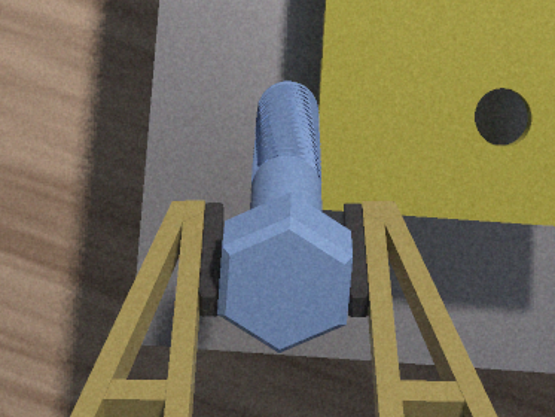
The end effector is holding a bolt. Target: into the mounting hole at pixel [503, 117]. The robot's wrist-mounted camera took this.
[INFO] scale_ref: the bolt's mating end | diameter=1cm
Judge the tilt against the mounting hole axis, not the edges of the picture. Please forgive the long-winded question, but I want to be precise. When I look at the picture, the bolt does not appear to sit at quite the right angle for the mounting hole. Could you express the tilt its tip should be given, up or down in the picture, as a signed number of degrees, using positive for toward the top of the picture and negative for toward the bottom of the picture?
-20°
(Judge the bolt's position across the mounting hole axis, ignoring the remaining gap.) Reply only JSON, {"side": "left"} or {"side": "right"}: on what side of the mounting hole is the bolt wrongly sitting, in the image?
{"side": "left"}
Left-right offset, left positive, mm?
42.1 mm
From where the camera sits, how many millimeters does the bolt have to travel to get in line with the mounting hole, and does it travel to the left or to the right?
42.1 mm, to the right
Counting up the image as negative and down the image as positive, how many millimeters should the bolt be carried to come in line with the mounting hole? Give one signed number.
+3.2 mm
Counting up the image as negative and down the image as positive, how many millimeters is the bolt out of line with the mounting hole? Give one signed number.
-3.2 mm
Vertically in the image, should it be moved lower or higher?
Lower
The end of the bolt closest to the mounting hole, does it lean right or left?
It leans right.
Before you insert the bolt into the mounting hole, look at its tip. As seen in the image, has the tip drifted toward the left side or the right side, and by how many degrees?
The right side, 3 degrees
